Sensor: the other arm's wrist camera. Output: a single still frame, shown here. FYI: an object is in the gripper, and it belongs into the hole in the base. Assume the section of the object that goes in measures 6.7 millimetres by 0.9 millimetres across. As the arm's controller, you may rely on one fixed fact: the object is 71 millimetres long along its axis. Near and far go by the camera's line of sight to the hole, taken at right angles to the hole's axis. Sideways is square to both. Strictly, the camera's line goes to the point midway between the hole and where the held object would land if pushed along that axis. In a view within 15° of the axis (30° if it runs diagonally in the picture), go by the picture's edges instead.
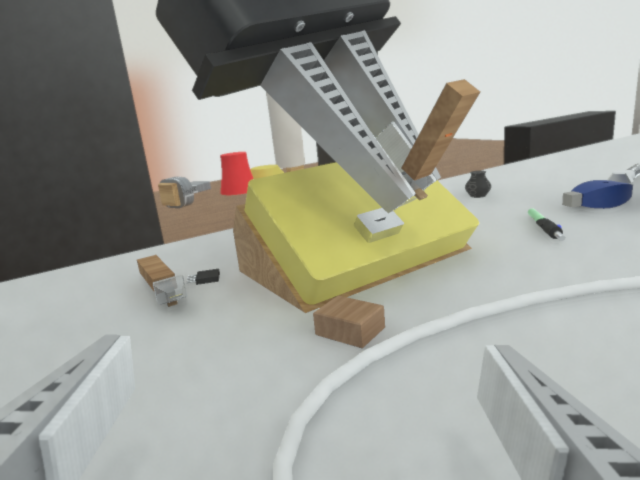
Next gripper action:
Swing the object's rear end 4° left, pivoting on its tip. Turn it 6° clockwise, as seen from its rear end. Shift the object 4.2 mm left and 3.5 mm farther from the camera. Then push it straight in.
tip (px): x=393, y=210
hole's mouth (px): x=380, y=219
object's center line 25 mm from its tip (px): x=414, y=174
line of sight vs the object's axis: 51°
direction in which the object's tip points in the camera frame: [-0.26, 0.64, 0.73]
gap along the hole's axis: 11.2 mm
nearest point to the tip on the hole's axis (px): x=387, y=203
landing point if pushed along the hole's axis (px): x=386, y=226
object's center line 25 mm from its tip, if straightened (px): x=411, y=171
